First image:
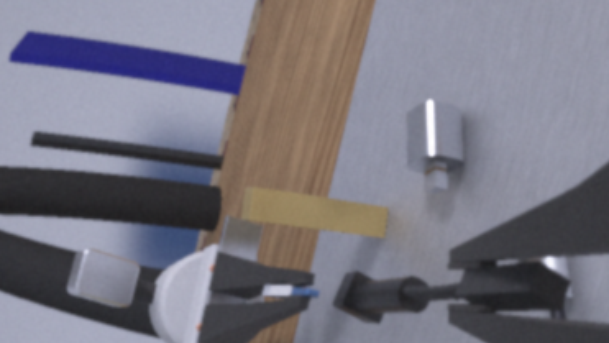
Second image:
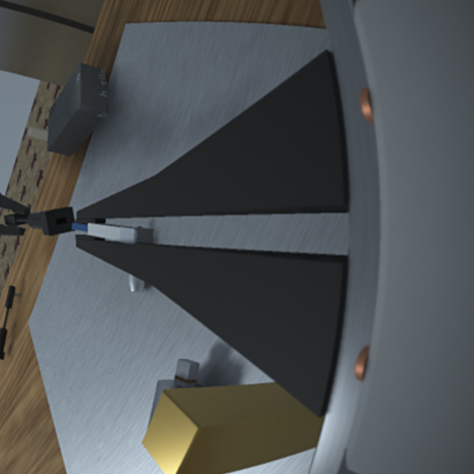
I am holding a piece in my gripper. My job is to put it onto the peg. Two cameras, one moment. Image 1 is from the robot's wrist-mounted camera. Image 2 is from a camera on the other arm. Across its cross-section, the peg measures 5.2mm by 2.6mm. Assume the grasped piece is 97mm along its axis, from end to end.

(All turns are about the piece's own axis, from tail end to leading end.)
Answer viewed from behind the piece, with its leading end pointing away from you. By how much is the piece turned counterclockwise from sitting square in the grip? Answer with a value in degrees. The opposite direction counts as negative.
-25
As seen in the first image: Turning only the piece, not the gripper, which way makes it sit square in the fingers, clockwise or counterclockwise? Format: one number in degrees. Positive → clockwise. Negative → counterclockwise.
-25
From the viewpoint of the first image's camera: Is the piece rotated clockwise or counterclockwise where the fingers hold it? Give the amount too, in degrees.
25 degrees clockwise
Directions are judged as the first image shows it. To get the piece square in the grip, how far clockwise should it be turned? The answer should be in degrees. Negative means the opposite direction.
-25
